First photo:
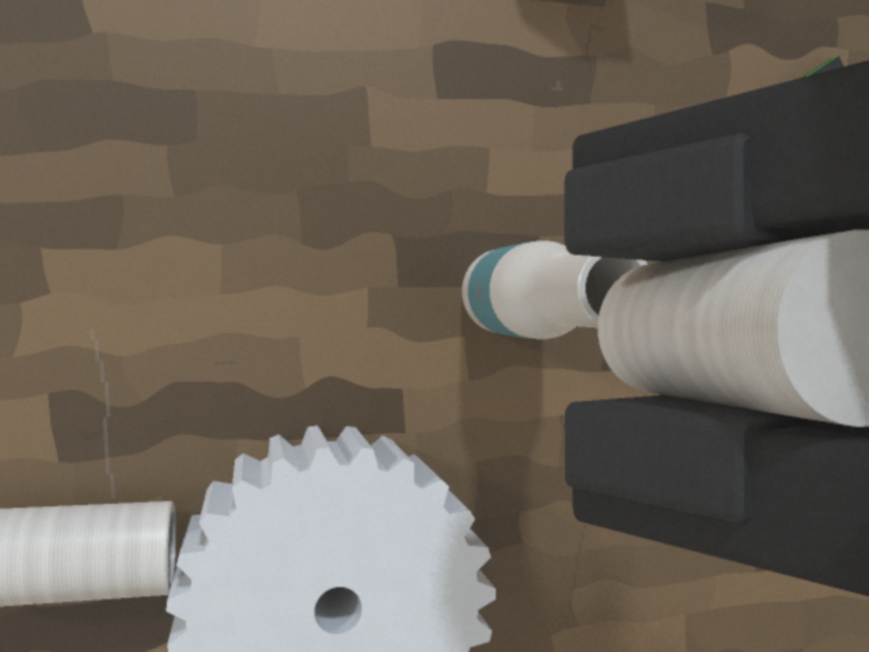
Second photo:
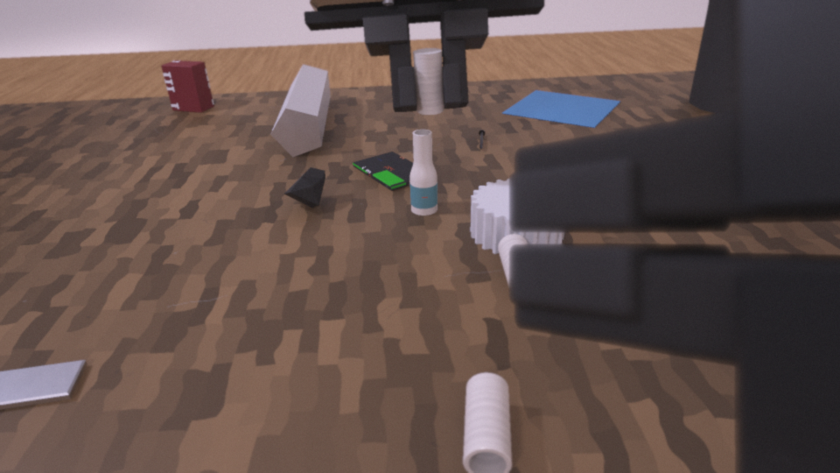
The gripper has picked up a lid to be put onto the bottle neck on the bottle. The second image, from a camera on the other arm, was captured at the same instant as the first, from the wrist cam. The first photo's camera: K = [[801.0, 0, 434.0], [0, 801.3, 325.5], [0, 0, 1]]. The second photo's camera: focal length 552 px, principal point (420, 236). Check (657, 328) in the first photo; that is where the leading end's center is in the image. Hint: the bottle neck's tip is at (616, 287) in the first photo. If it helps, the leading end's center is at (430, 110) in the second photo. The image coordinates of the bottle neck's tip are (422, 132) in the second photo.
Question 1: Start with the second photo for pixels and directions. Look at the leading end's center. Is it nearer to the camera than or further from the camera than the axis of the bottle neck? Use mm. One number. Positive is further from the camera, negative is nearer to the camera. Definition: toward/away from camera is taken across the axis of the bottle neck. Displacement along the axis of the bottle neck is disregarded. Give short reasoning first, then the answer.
The second photo: leading end at (430, 110), bottle neck at (422, 132)
The first photo: leading end at (657, 328), bottle neck at (616, 287)
Let g be the gap along the axis, d the offset away from the second photo's camera, and s the offset to the right in the second photo
s ≈ 4.5 mm
In the second photo it looks 10.6 mm out along the axis: 0.94 g + 0.33 d = 10.6
In the first photo it looks 4.1 mm out along the axis: 0.43 g + 0.9 d - 0.07 s = 4.1
Solving: g = 11.5 mm, d = -0.6 mm
So: -0.6

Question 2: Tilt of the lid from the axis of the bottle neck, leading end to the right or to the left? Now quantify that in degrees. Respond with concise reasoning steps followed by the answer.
Leading end at (430, 110)
20 mm back along its center line: (428, 71)
If it were straight, that would be at (429, 71)
The difference has a component of 1.4 px to the left
At about 2.03 px/mm, that's 1.4 / 2.03 = 0.7 mm
Its back end leans asin(0.7 / 20) = 2° that way, so its leading end points to the right
So: 2° right

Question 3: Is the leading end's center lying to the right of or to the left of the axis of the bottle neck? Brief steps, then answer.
Leading end at (430, 110), bottle neck at (422, 132)
Gap along the axis ≈ 11.6 mm
Pushed straight on, it lands at (430, 132)
Its miss has a component of 8.6 px to the right
Scale that way ≈ 1.91 px/mm
Offset = 8.6 / 1.91 = 4.5 mm
So: right
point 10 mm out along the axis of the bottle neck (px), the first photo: (657, 286)
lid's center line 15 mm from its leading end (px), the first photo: (740, 328)
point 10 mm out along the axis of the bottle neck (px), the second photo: (421, 113)
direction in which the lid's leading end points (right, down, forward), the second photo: [0.06, 0.86, 0.50]
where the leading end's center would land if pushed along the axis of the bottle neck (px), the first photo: (610, 324)

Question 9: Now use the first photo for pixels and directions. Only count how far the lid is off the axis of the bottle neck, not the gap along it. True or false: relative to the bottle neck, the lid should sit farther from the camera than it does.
True
